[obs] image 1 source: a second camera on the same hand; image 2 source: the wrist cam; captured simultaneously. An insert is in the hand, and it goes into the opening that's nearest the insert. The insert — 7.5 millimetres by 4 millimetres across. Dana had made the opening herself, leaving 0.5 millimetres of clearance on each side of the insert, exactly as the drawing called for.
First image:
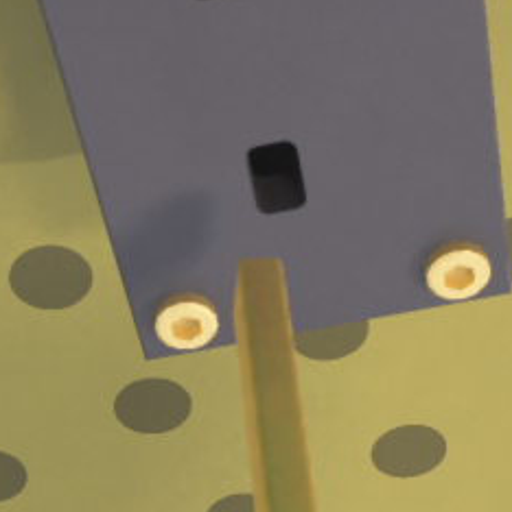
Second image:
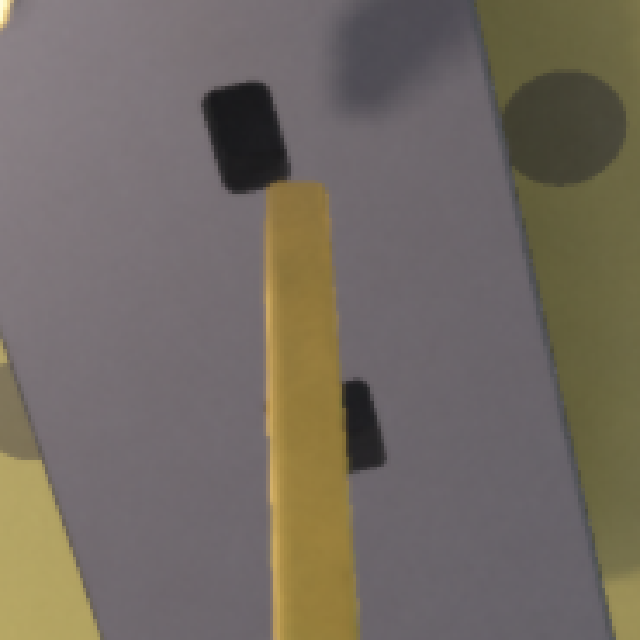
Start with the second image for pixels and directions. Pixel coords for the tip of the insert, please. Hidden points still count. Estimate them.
[295, 230]
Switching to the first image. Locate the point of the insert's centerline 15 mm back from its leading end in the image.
[271, 398]
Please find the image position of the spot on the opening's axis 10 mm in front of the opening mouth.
[286, 241]
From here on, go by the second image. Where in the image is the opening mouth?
[246, 138]
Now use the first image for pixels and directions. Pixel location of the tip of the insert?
[257, 286]
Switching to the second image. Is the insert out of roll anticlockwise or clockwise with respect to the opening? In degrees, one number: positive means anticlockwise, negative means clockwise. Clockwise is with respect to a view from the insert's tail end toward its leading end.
-14
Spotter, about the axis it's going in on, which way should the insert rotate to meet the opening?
Counterclockwise
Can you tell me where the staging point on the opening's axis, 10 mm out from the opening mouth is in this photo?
[247, 200]
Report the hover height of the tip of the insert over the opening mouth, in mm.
16 mm
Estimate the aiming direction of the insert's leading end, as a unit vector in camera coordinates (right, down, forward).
[0.01, -0.50, 0.87]
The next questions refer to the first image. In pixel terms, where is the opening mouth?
[276, 178]
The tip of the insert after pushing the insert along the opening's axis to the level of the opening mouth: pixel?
[244, 184]
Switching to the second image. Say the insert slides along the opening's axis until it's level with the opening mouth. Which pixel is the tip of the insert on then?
[290, 128]
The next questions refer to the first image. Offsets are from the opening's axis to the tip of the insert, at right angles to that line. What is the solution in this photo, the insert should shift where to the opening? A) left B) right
B
